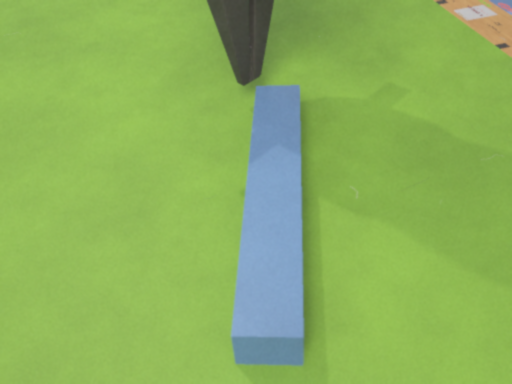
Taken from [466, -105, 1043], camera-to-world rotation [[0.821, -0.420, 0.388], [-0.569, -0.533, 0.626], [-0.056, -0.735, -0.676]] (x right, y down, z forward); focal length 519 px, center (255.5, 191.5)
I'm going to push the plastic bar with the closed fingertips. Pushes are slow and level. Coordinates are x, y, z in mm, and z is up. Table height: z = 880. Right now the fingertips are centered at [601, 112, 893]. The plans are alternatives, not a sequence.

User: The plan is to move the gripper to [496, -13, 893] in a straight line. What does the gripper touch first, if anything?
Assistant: The plastic bar

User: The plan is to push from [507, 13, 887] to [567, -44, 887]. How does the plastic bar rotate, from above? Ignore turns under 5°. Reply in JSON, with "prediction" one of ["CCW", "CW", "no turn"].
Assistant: {"prediction": "CCW"}

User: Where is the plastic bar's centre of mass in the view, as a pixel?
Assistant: [274, 194]
